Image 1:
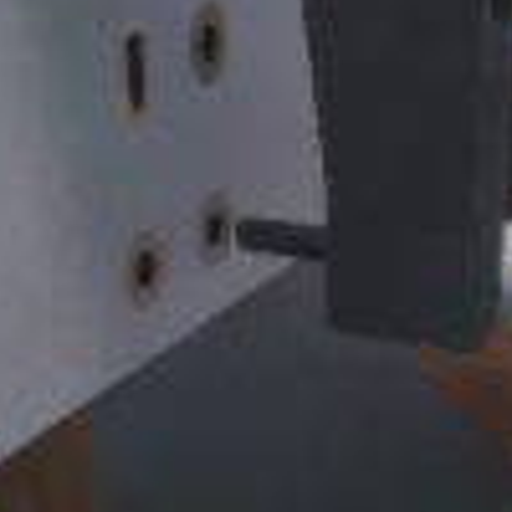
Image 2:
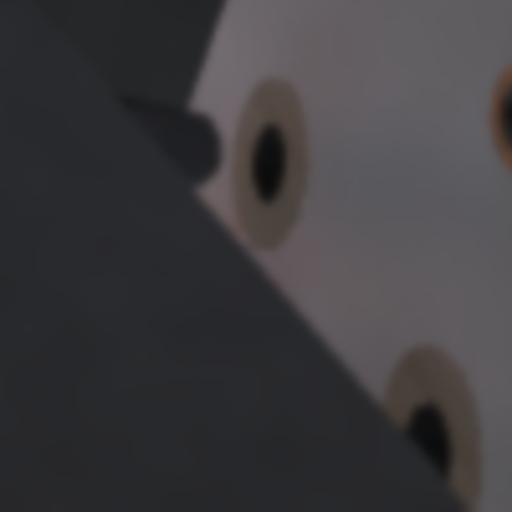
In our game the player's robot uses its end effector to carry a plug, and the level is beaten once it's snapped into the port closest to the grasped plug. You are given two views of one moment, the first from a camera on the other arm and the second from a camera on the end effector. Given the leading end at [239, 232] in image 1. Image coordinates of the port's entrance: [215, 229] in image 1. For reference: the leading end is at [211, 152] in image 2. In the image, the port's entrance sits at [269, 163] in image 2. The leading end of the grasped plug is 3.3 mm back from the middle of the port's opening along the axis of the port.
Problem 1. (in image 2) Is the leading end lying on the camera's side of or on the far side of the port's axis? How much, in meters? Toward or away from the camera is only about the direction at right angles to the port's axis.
0.000 m
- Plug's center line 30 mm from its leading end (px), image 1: [484, 266]
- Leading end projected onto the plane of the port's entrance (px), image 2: [269, 163]
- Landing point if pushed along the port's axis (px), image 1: [215, 229]
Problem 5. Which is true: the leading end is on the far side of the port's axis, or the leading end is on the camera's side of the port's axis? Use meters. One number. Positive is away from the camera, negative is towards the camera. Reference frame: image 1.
0.000
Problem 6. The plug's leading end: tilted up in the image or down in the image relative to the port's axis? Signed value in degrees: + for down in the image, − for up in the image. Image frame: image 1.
-0.1
